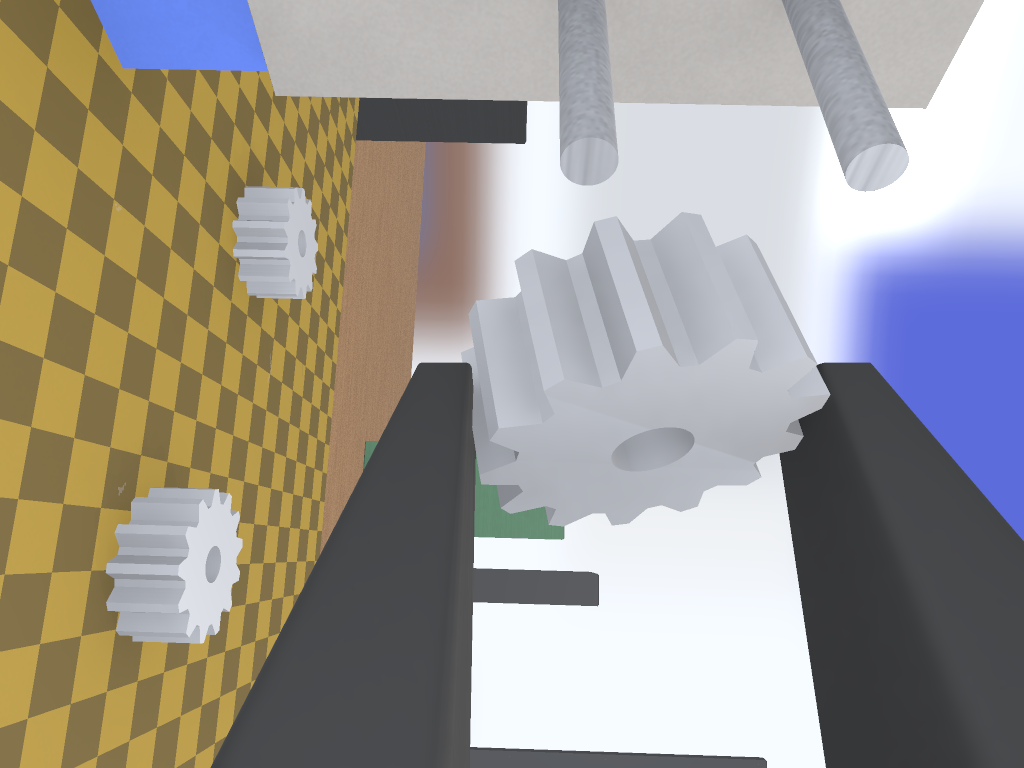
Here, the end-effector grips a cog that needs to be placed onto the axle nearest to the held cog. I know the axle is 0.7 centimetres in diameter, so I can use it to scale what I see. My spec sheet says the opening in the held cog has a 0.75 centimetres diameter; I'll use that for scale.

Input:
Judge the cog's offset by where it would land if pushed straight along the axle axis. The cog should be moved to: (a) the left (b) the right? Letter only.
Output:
a
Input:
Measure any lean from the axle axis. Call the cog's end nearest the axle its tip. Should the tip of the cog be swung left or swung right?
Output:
It should be swung right.
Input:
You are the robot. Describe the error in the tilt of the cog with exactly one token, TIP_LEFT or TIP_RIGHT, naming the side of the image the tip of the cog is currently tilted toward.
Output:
TIP_LEFT
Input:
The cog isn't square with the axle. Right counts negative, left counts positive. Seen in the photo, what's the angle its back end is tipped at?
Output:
-10.8°
